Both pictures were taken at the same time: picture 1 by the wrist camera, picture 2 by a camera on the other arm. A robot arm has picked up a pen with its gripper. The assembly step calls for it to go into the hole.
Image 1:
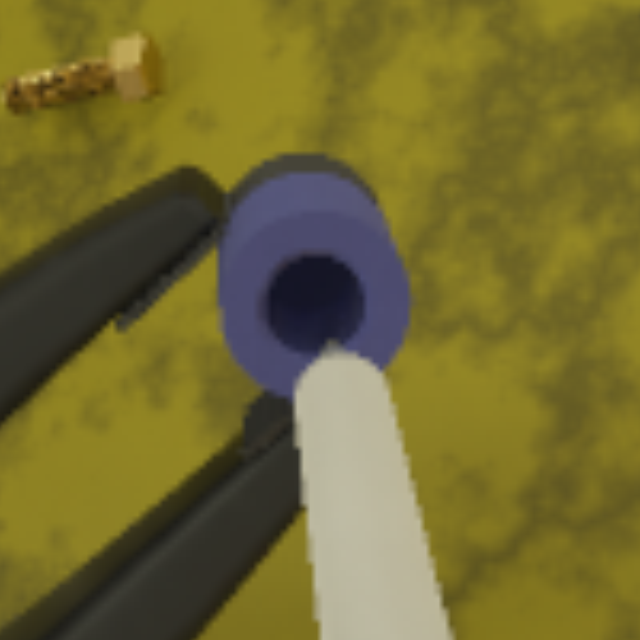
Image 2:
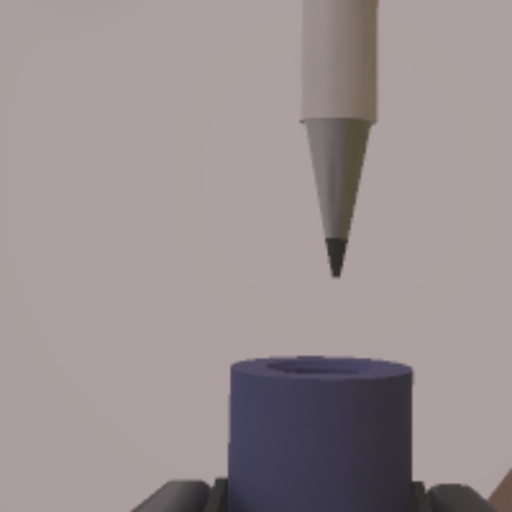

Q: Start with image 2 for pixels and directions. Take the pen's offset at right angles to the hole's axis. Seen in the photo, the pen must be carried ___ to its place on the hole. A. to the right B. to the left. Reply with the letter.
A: B
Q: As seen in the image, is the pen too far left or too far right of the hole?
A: Too far right
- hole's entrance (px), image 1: (315, 308)
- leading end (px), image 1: (331, 344)
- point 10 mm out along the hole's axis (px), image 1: (319, 330)
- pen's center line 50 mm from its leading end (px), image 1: (358, 491)
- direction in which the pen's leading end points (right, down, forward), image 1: [0.01, -0.50, 0.87]
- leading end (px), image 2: (336, 277)
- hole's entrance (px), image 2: (321, 366)
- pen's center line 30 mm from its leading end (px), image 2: (339, 64)
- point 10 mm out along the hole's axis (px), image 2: (323, 293)
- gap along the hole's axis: 12.2 mm
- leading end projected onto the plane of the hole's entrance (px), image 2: (334, 366)
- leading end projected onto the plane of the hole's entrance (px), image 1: (325, 317)
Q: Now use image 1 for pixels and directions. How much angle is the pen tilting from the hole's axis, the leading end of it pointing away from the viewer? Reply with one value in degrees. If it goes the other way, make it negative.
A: 0
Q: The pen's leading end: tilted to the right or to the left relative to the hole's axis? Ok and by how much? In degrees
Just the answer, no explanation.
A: right, 1°
